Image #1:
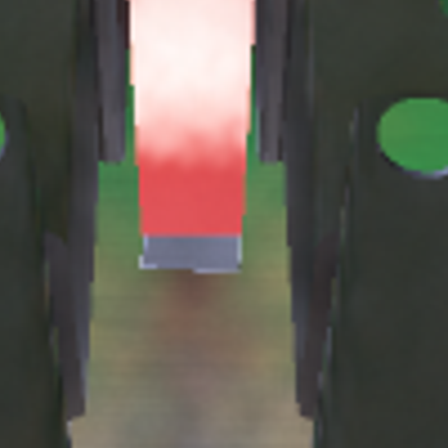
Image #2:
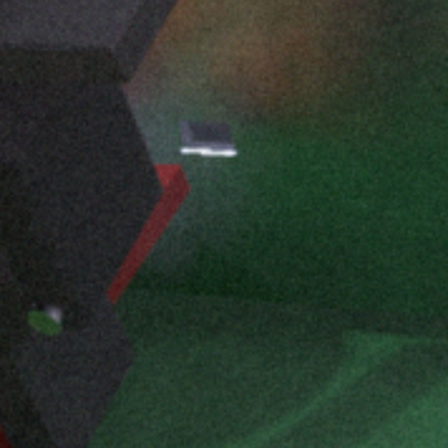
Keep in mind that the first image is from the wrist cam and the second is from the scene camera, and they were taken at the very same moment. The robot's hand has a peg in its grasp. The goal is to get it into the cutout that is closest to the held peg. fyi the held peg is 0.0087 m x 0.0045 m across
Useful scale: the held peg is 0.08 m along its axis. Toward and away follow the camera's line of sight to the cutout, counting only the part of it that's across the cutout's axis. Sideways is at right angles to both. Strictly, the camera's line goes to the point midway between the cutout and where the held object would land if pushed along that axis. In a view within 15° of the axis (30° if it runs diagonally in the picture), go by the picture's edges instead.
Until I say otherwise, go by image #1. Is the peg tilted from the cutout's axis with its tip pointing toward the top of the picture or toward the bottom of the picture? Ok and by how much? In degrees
14 degrees down
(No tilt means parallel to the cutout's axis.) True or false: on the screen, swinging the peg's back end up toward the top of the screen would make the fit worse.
True
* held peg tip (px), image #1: (191, 213)
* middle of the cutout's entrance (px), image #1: (191, 244)
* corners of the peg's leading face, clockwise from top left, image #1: (142, 191), (240, 191), (241, 234), (141, 234)
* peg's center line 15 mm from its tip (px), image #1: (191, 127)
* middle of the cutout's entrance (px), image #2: (205, 137)
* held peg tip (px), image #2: (160, 176)
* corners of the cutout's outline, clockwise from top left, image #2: (176, 121), (228, 124), (234, 153), (182, 150)
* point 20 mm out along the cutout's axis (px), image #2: (134, 198)
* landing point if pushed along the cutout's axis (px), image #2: (205, 136)
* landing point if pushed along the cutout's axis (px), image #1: (191, 245)
